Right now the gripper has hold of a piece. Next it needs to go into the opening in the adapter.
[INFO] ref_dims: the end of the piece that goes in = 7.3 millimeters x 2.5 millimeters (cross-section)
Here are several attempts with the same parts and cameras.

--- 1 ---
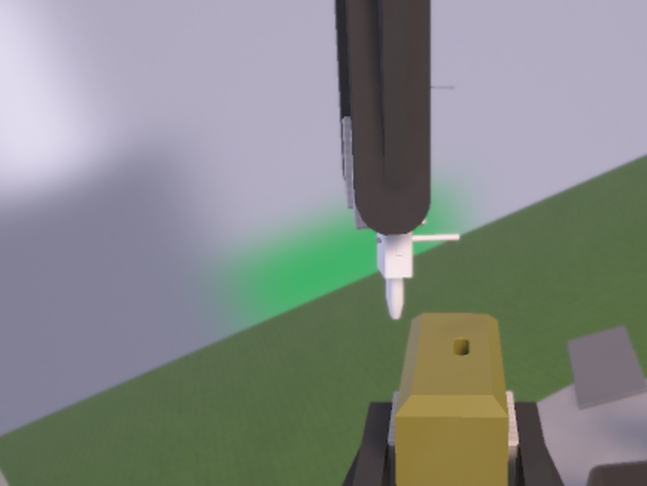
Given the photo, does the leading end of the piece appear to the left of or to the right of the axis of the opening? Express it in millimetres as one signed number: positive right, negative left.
-12
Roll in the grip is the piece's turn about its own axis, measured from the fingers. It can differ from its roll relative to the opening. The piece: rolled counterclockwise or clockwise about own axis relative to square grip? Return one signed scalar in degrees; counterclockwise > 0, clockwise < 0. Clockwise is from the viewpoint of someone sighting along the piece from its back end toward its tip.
0
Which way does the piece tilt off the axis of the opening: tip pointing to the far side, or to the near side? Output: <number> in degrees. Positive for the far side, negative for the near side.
-6
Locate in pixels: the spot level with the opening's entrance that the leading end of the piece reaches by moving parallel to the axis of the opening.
(395, 346)
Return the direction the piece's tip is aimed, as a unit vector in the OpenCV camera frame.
[0.00, 0.98, 0.18]
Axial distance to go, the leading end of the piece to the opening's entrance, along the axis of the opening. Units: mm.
6 mm

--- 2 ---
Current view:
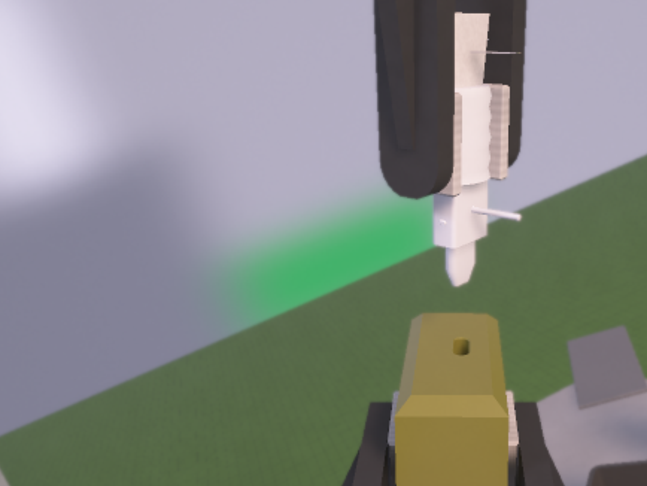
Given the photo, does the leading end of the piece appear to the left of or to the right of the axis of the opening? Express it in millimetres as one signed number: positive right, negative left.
0
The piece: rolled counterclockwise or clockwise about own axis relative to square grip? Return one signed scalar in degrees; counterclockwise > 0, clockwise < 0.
0
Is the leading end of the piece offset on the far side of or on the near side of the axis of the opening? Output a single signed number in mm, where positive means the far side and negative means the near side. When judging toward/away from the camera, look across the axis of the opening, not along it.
2
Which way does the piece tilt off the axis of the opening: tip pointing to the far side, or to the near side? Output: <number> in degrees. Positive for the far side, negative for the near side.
1
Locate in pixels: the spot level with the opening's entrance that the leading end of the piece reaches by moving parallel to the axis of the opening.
(460, 342)
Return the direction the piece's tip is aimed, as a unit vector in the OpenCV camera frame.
[0.00, 0.96, 0.29]
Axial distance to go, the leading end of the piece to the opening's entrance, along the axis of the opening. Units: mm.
12 mm

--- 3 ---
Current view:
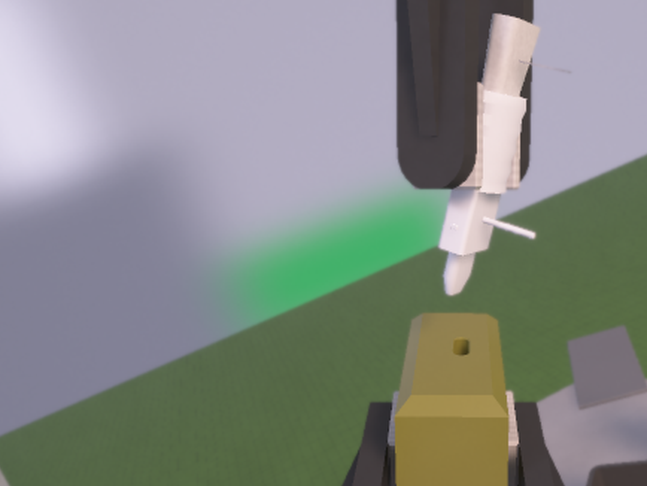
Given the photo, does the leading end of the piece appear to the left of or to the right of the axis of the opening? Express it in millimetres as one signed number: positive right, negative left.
-2
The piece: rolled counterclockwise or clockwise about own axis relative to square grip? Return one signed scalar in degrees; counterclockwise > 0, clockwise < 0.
2
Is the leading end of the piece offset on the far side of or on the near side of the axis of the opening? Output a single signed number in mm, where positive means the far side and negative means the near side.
-3
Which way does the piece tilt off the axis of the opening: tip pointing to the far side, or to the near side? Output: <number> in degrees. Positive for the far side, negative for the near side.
-3
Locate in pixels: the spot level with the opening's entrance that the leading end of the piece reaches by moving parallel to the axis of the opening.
(453, 353)
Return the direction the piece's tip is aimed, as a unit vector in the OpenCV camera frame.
[-0.22, 0.95, 0.23]
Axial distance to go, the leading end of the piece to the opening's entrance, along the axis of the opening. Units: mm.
12 mm

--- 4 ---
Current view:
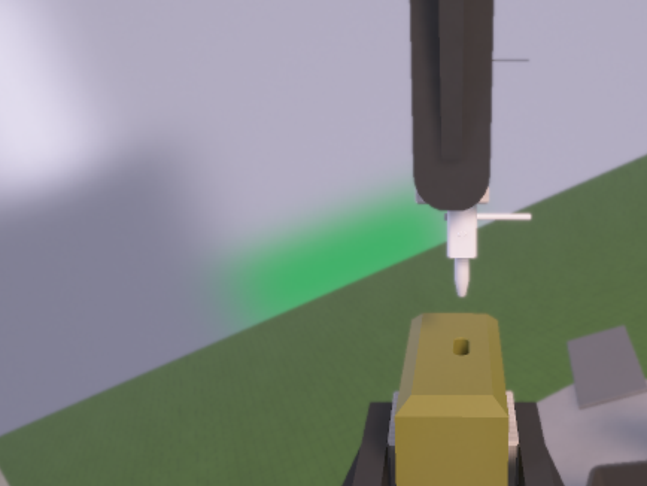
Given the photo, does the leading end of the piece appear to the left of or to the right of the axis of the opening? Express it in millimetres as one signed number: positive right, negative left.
0
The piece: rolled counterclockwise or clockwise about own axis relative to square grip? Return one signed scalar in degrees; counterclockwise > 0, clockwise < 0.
0
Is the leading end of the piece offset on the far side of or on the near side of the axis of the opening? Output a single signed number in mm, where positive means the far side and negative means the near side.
0
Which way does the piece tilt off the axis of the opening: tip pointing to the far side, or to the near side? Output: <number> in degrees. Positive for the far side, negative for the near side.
0
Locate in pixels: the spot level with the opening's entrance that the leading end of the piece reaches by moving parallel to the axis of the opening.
(461, 346)
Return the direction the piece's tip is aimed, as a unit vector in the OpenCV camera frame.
[0.00, 0.96, 0.28]
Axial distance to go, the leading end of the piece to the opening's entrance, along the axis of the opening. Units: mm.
10 mm

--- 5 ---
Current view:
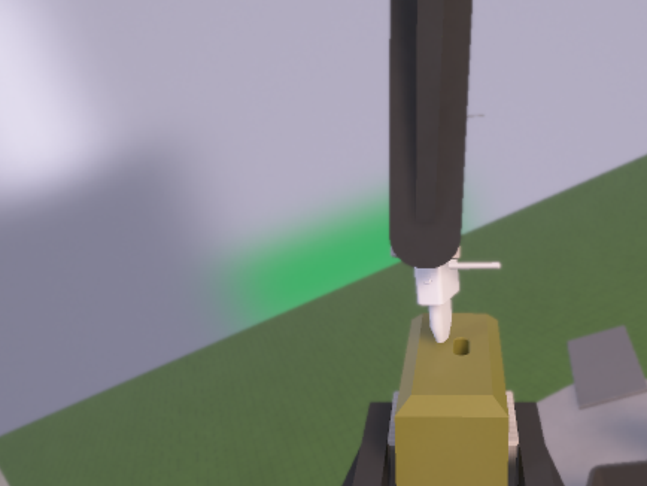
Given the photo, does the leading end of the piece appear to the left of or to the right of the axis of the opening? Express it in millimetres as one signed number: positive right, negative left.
-3
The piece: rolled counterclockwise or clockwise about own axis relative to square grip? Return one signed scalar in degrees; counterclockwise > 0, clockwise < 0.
-18
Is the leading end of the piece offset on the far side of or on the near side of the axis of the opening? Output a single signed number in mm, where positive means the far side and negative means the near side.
2
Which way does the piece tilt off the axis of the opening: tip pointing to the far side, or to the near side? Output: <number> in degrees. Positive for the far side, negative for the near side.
-6
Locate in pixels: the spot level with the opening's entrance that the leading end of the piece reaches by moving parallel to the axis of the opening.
(442, 341)
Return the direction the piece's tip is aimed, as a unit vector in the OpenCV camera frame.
[0.08, 0.98, 0.18]
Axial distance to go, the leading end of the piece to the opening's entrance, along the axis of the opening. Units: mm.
0 mm

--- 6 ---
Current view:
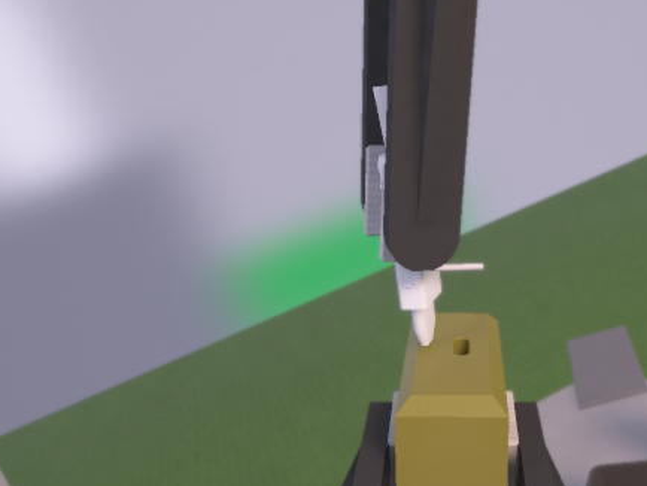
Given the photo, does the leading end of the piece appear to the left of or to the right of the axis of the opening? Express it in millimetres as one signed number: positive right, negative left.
-6
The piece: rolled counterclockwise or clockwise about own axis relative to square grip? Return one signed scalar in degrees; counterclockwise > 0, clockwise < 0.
-31
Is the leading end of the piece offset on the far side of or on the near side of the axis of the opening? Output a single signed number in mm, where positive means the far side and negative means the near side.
0
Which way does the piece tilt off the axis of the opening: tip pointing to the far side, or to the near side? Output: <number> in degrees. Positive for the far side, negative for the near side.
-3
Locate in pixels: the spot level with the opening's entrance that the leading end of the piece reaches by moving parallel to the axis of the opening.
(427, 345)
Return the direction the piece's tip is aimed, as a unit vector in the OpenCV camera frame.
[0.11, 0.97, 0.23]
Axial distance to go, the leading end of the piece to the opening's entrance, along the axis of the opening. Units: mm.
1 mm

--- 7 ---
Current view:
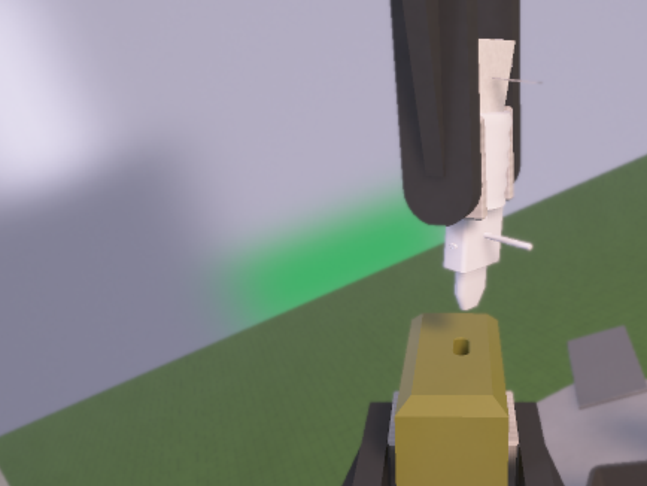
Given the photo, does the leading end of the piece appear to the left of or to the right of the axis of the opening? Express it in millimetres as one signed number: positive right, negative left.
1
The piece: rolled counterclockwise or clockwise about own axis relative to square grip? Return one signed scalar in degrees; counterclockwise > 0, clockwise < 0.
-17
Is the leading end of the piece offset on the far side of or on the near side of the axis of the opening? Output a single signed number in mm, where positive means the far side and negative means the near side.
0
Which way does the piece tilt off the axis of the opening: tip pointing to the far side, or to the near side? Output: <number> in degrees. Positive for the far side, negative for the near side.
0
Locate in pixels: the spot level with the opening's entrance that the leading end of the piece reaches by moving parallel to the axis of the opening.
(468, 346)
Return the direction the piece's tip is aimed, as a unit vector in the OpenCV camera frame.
[-0.06, 0.96, 0.28]
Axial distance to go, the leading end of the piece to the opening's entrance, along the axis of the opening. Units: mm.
8 mm

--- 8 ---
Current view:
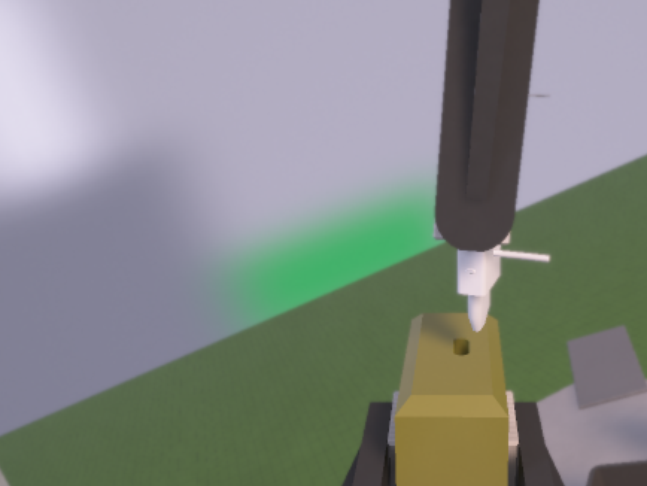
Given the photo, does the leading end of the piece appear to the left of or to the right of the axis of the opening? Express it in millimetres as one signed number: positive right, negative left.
3
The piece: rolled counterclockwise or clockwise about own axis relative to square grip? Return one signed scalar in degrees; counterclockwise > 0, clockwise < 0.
-17
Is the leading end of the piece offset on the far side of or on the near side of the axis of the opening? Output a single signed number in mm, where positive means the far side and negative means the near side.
-4
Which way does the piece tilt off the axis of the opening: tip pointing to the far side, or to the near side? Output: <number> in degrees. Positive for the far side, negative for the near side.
3
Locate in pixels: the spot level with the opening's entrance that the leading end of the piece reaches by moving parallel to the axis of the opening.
(478, 356)
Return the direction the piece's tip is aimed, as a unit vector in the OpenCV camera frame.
[0.00, 0.94, 0.33]
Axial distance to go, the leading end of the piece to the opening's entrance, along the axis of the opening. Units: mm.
6 mm
